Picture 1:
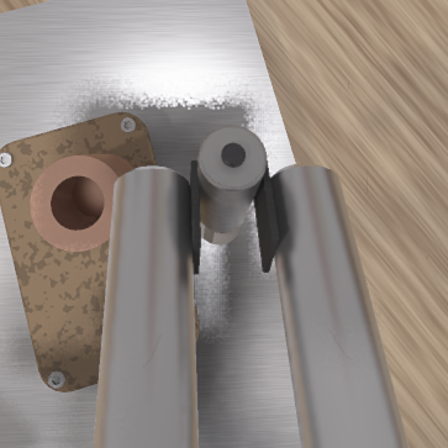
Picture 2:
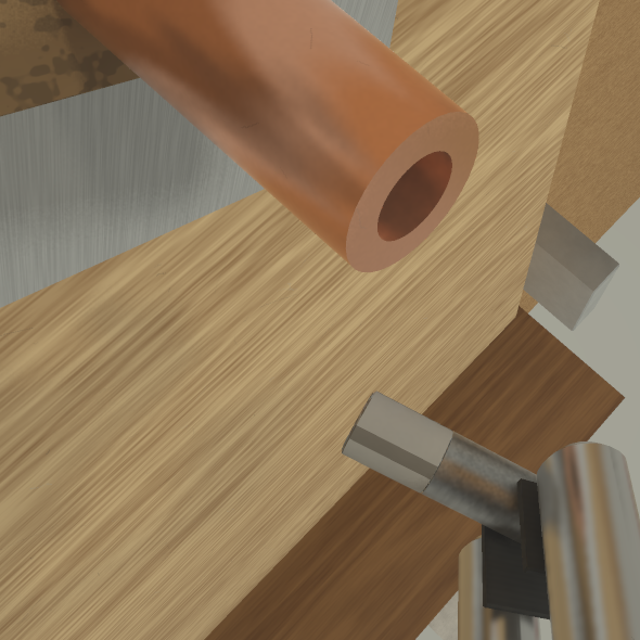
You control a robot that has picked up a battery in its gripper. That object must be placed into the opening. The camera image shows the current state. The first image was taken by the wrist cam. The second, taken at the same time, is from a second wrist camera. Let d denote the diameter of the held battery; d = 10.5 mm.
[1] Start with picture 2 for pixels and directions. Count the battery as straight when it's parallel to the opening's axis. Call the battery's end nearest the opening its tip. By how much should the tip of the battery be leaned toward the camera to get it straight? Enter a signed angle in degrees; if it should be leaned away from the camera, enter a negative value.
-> -14°
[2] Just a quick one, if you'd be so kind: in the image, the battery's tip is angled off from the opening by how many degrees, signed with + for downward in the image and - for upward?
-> +14°
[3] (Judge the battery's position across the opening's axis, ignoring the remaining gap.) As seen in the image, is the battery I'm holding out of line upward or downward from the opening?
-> downward
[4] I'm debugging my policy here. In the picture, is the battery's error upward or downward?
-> Downward
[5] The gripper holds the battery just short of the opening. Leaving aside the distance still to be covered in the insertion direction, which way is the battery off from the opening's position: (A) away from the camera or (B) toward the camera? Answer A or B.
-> A
